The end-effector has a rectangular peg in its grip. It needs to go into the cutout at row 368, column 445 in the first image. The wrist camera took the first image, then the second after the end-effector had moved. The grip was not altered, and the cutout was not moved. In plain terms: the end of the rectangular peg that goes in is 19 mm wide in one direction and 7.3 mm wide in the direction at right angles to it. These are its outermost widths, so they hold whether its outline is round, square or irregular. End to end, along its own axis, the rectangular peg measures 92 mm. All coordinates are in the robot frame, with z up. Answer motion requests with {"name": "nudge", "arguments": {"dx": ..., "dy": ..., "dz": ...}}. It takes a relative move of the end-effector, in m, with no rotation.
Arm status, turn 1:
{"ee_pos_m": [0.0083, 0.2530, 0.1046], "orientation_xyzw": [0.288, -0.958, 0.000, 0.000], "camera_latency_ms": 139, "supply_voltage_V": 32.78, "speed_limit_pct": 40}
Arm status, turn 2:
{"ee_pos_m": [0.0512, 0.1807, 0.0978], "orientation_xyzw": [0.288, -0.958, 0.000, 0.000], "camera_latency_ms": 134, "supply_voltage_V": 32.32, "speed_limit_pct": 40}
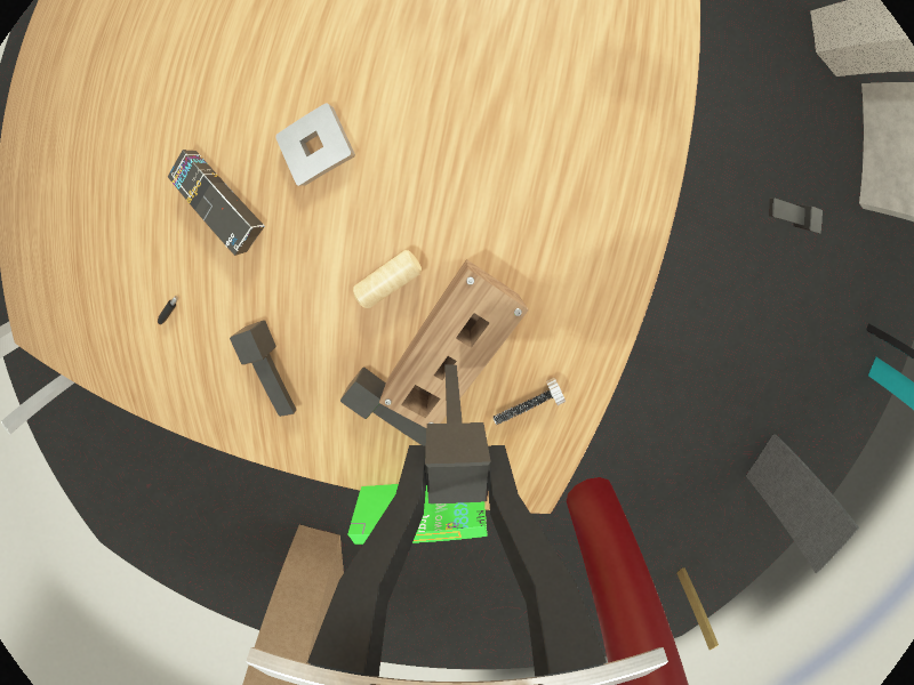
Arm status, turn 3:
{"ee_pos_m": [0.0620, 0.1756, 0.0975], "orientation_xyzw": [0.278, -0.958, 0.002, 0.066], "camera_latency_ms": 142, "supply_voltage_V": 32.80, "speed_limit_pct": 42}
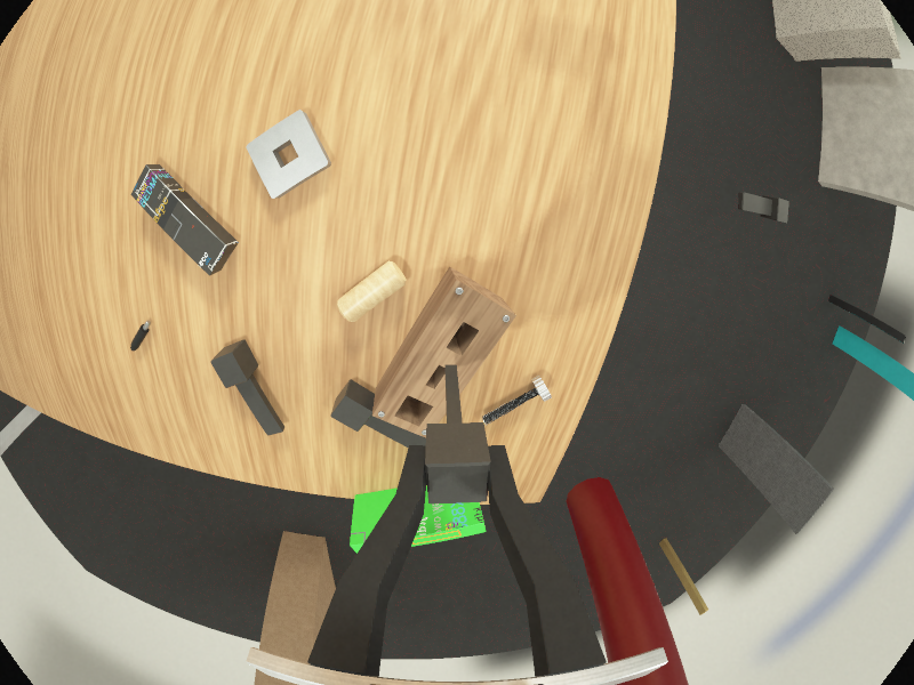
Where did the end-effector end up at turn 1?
[0.0083, 0.2530, 0.1046]
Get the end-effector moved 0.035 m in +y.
{"name": "nudge", "arguments": {"dx": 0.0000, "dy": 0.0350, "dz": 0.0000}}
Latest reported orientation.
[0.278, -0.958, 0.002, 0.066]
